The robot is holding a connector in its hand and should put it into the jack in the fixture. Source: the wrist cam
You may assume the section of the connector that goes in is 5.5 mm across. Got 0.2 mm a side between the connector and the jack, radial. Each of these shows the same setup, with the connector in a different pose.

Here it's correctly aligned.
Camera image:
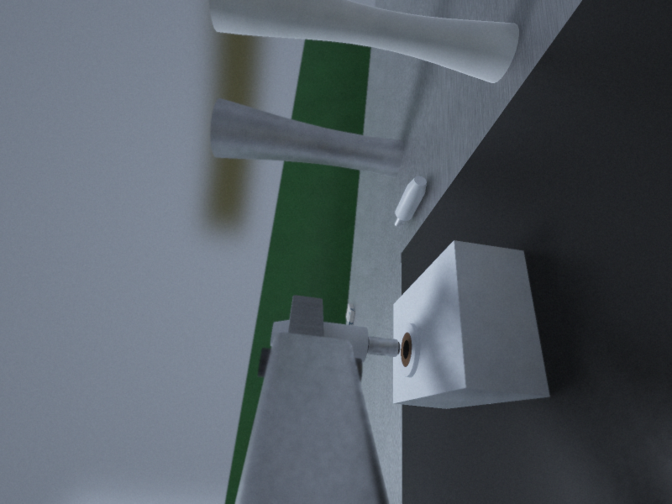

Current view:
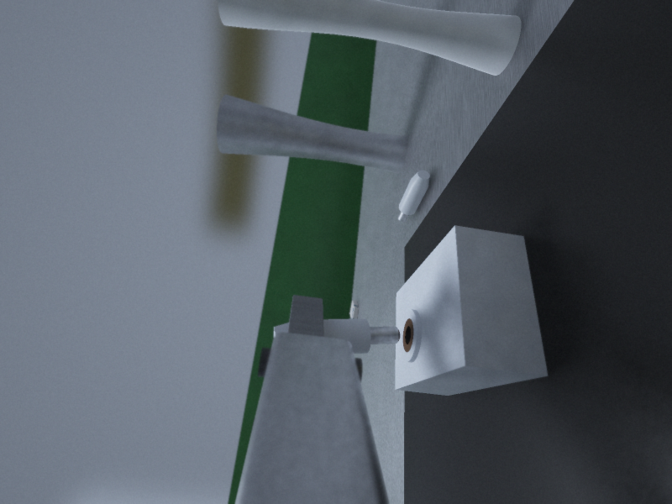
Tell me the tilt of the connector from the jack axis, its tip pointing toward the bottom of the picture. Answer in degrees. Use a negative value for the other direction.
-8
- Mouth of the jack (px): [408, 335]
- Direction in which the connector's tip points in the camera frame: [0.98, 0.02, 0.21]
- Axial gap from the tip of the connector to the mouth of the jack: 3 mm

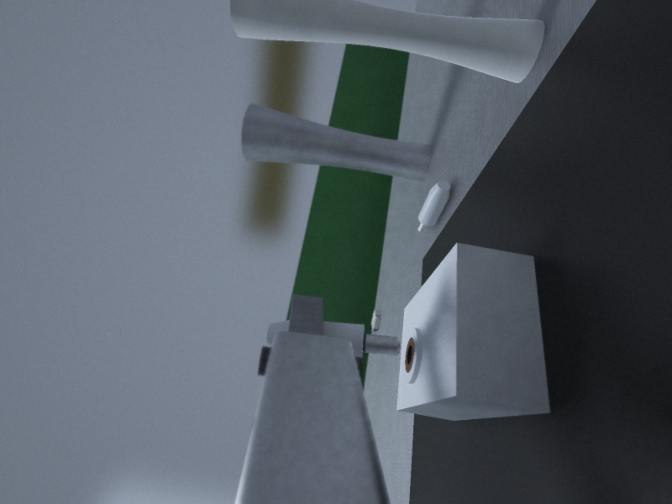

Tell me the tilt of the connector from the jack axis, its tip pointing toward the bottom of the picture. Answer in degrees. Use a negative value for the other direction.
-5
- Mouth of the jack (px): [409, 354]
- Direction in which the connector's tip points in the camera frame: [0.99, 0.06, -0.11]
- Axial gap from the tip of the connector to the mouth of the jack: 4 mm

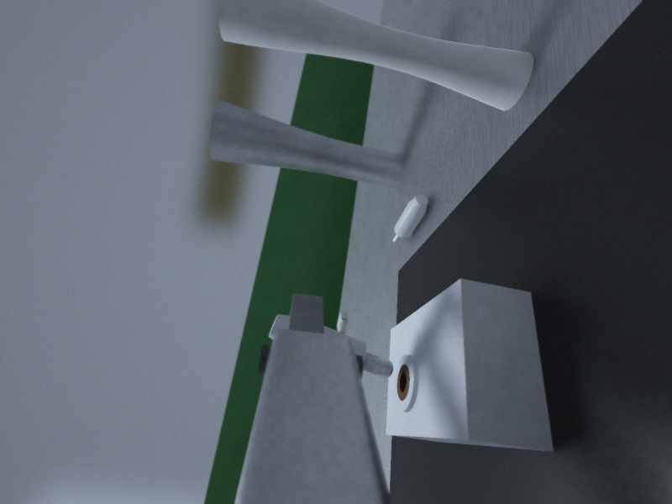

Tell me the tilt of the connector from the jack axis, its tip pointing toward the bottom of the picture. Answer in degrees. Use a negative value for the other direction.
11
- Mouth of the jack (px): [403, 382]
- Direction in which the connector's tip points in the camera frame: [0.92, 0.38, 0.11]
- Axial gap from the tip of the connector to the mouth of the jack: 3 mm

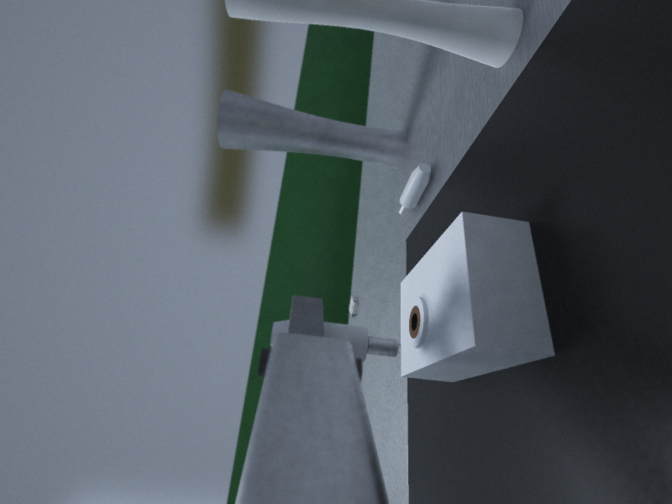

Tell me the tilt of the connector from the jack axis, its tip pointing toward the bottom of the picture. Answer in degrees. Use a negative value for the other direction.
0
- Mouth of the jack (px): [414, 321]
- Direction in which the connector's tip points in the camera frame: [0.99, 0.14, 0.10]
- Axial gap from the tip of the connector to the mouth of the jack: 5 mm

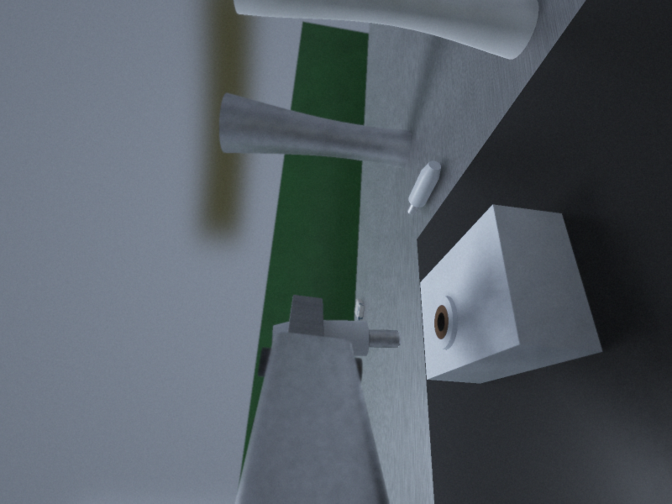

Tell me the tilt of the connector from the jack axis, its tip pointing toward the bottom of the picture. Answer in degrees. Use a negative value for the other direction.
-4
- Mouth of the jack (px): [441, 321]
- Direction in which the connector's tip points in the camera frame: [0.99, 0.04, 0.12]
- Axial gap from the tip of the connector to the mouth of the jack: 12 mm

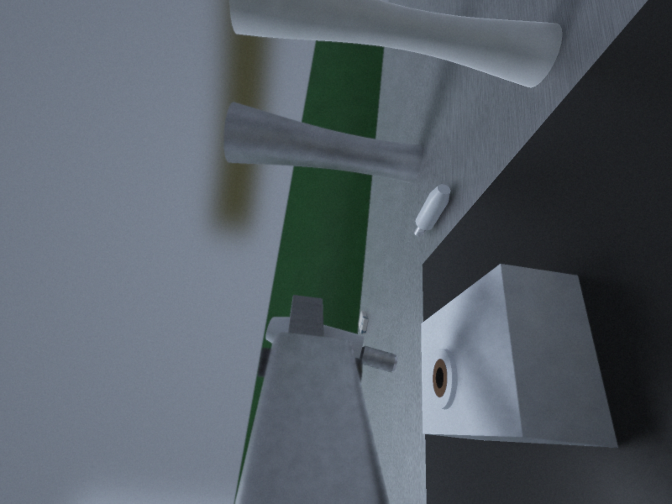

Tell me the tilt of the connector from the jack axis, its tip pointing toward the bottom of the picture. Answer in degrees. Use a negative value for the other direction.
9
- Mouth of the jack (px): [439, 377]
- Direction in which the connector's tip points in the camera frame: [0.96, 0.24, -0.11]
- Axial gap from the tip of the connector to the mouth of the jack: 12 mm

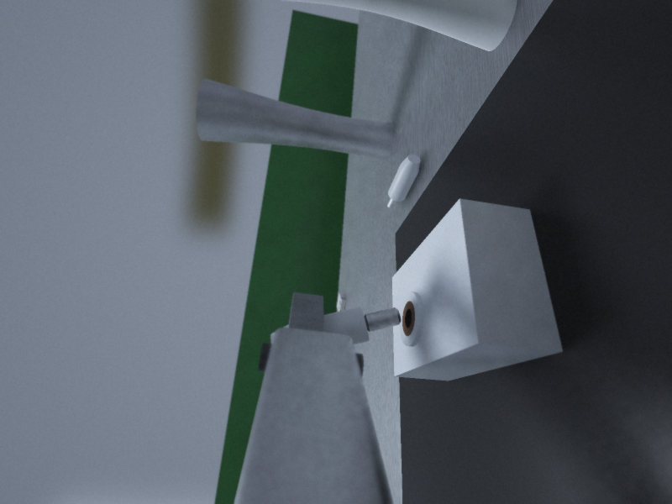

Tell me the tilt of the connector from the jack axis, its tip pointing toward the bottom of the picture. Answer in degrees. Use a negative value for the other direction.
-19
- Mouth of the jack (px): [408, 318]
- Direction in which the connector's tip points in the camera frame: [0.97, -0.23, 0.02]
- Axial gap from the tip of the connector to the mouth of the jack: 3 mm
